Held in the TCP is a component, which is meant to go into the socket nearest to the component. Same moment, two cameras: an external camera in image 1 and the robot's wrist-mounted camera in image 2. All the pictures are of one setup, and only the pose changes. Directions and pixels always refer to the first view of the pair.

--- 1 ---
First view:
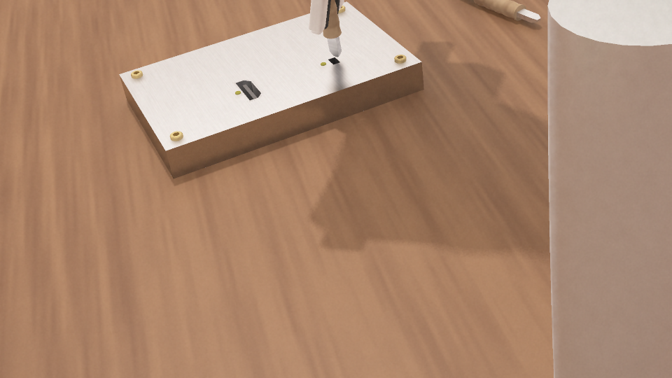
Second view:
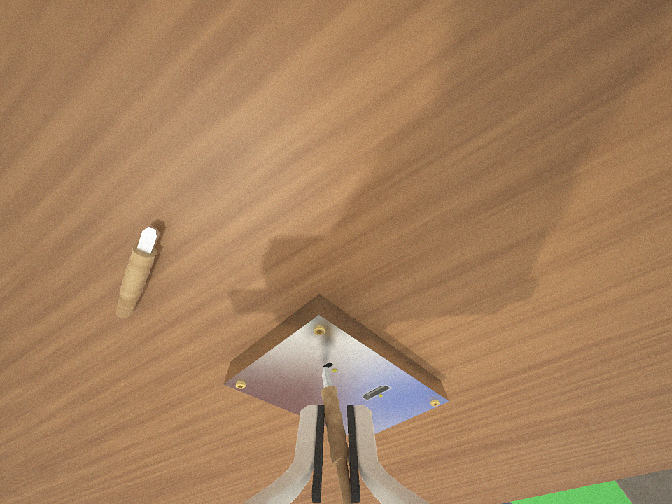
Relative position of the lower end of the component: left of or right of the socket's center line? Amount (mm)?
right, 1.1 mm

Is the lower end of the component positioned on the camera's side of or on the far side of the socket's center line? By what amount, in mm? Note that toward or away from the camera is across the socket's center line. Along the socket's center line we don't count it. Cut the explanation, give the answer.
far side, 0.9 mm

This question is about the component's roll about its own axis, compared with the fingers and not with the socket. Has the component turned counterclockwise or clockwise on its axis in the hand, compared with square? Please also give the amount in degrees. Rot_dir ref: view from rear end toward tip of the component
clockwise, 17.2°

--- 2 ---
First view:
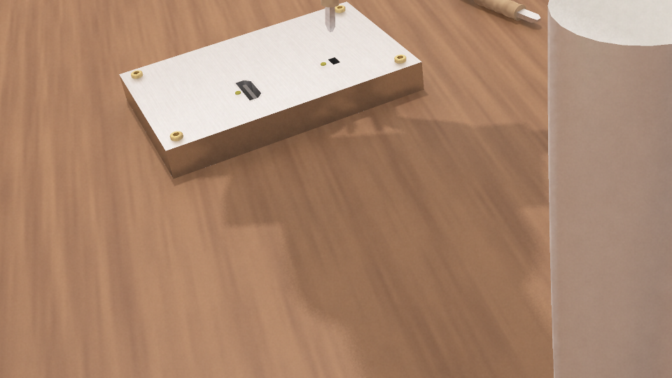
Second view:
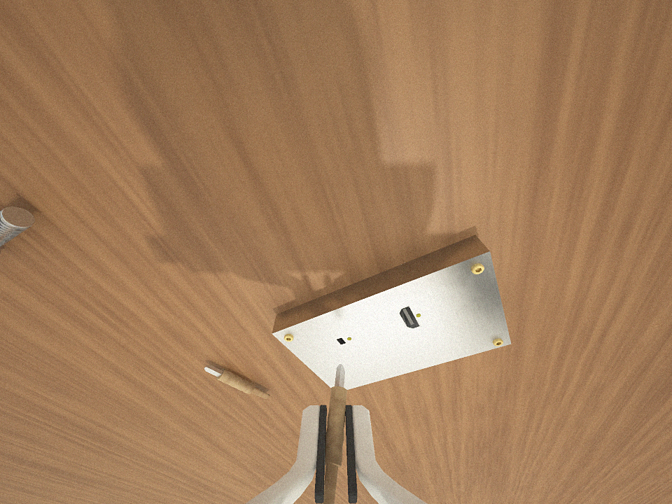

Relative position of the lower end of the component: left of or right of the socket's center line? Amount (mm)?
right, 0.1 mm

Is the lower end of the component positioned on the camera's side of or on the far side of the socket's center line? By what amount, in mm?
camera's side, 1.6 mm
